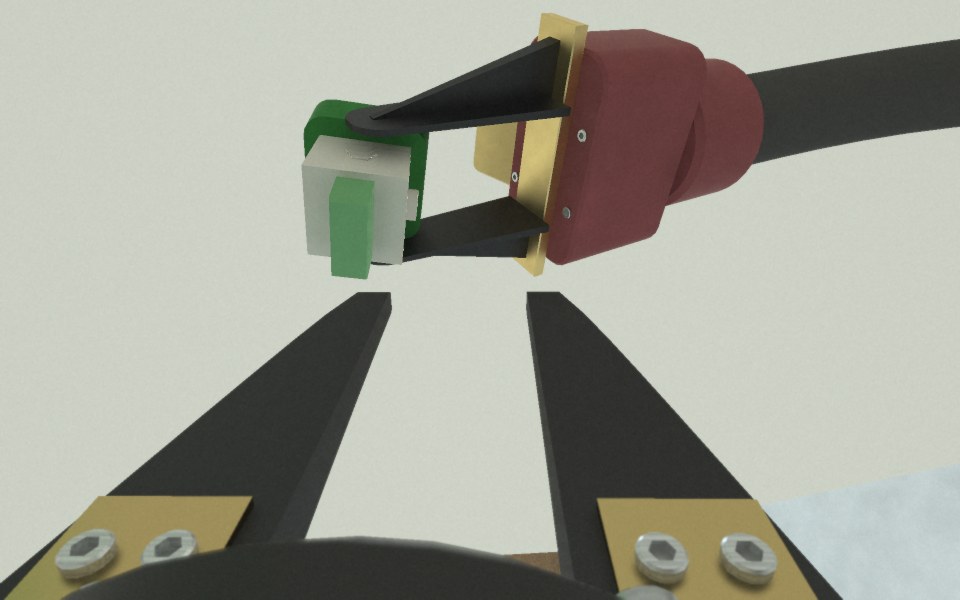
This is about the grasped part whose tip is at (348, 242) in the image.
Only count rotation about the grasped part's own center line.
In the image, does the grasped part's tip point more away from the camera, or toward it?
Toward
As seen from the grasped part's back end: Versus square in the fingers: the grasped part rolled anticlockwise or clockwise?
Anticlockwise
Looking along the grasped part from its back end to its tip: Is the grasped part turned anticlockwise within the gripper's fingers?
Yes
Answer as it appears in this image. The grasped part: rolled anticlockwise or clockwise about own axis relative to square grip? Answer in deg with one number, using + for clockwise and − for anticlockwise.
4
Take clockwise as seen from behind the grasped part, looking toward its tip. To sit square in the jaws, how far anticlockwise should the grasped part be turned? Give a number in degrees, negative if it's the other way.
-4
